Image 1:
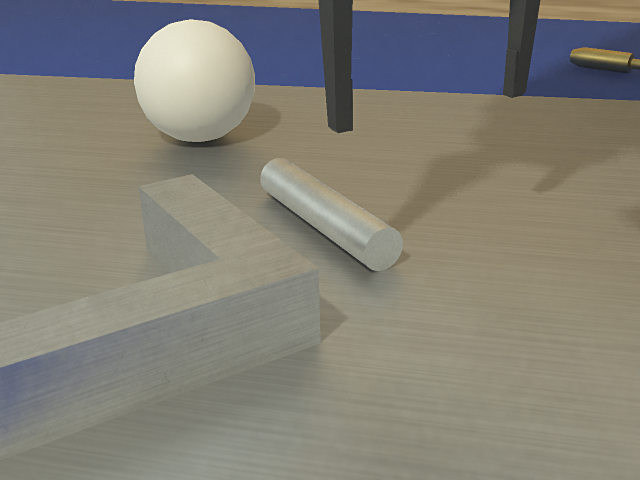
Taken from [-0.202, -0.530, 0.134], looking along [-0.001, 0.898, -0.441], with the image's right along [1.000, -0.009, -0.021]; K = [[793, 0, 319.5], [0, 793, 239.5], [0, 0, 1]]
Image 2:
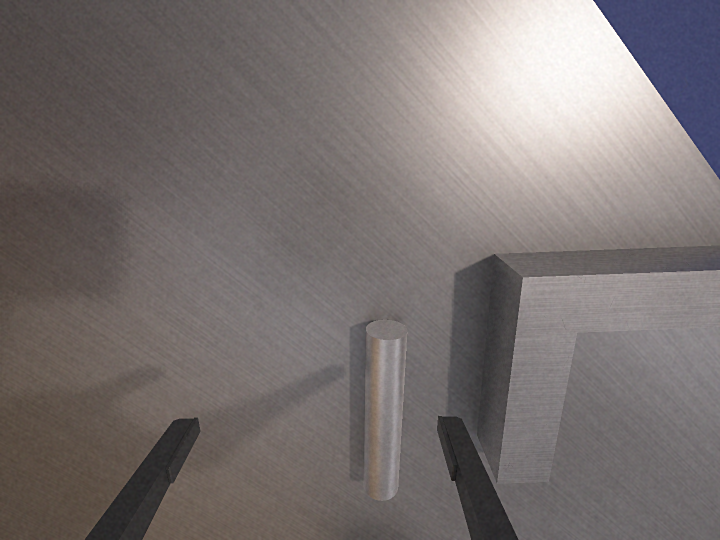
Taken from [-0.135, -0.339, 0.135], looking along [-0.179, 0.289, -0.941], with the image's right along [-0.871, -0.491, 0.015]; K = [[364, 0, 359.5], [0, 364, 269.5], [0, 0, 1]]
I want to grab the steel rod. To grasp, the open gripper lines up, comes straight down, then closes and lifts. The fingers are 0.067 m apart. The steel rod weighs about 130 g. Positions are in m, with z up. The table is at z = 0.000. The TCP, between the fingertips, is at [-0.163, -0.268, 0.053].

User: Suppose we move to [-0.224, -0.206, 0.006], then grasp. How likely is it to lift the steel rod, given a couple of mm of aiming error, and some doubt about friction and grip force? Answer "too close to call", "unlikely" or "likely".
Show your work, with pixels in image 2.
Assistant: Open fingertips: [312, 492] and [451, 490]
Their height above the table: 0.006 m
Way in: clear.
Between the pads: nothing. They close 0.004 m to the side of it.
Answer: unlikely
